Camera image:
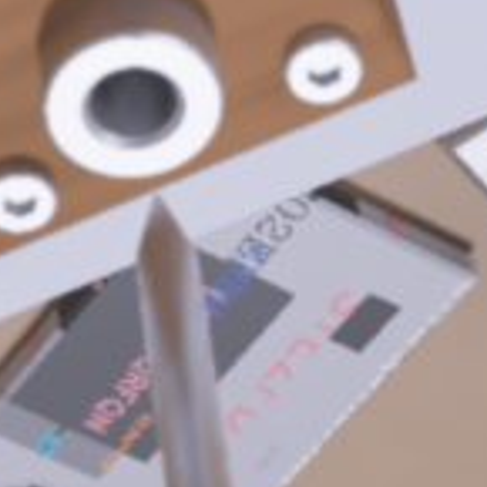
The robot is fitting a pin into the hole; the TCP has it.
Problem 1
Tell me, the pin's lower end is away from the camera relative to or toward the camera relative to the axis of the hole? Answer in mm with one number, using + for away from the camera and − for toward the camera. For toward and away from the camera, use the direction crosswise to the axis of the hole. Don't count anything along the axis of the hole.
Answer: -1
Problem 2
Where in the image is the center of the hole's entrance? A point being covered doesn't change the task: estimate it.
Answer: (133, 108)
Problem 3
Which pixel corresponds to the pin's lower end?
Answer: (157, 197)
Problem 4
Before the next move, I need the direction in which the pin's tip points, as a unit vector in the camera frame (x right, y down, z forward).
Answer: [-0.02, -0.52, 0.85]
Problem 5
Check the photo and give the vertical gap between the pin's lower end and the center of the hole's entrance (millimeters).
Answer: 11 mm
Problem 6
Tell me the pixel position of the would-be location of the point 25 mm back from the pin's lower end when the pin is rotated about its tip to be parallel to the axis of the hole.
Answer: (192, 466)
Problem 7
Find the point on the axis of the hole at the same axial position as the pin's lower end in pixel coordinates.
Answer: (145, 208)
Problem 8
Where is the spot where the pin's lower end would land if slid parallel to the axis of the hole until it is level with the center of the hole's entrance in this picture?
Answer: (144, 98)
